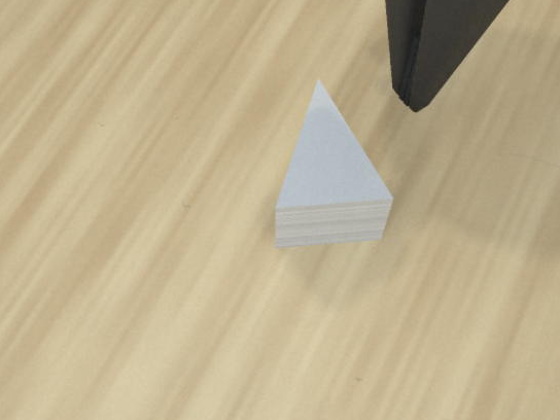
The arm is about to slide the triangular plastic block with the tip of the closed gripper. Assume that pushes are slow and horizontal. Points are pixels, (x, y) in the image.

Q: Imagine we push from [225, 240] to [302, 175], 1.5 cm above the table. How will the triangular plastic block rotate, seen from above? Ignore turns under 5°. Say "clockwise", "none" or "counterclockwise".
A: none
